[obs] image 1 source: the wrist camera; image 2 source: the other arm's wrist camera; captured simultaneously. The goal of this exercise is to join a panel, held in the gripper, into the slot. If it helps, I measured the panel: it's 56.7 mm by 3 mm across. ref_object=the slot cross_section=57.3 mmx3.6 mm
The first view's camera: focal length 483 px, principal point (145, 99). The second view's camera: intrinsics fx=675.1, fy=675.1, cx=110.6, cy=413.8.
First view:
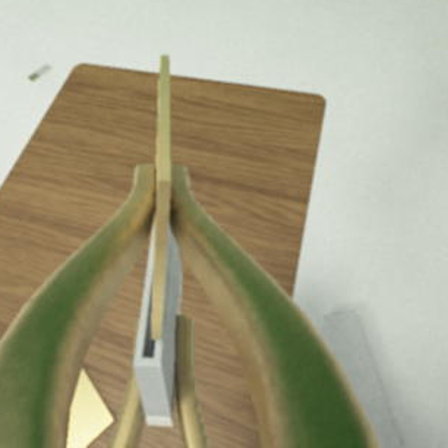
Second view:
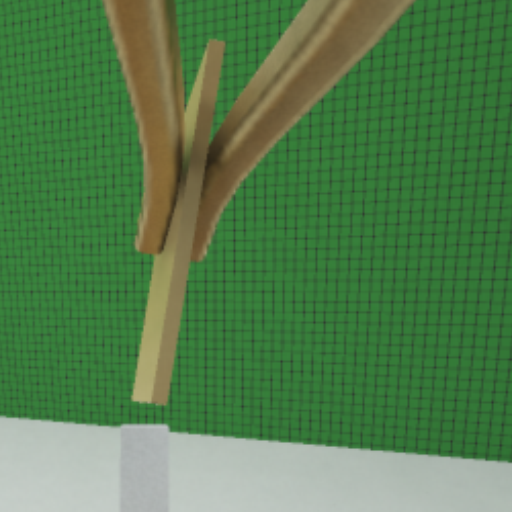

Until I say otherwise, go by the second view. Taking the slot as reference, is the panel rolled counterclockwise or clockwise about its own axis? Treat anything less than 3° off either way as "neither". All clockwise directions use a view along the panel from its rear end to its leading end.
Counterclockwise
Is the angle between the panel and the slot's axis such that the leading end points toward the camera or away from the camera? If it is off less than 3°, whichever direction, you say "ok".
Away
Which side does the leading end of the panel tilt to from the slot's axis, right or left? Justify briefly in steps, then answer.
Leading end at (146, 402)
50 mm back along its center line: (181, 182)
If it were straight, that would be at (145, 187)
The difference has a component of 34.8 px right
At about 4.4 px/mm, that's 34.8 / 4.4 = 7.9 mm
Its rear end leans asin(7.9 / 50) = 9° that way, so its leading end points left
Answer: Left
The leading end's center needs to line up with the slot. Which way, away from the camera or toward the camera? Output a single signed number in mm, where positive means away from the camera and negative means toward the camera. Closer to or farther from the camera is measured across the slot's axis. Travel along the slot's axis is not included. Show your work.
The second view: leading end at (146, 402), slot at (143, 433)
The first view: leading end at (157, 260), slot at (157, 280)
Let g be the gap along the axis, d the offset away from the second view's camera, and s the offset to the right in the second view
s ≈ 0.7 mm
In the second view it looks 6.9 mm out along the axis: 1.0 g - 0.05 d = 6.9
In the first view it looks 6.2 mm out along the axis: 0.65 g + 0.73 d - 0.18 s = 6.2
Solving: g = 7.0 mm, d = 2.4 mm
Answer: -2.4
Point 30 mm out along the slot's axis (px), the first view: (146, 216)
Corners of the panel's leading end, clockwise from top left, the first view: (154, 200), (161, 201), (160, 340), (151, 339)
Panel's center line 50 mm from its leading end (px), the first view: (162, 153)
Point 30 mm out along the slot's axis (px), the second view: (143, 299)
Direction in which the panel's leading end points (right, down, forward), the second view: [-0.16, 0.99, 0.02]
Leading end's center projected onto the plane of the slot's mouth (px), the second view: (146, 433)
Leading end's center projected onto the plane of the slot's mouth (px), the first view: (159, 274)
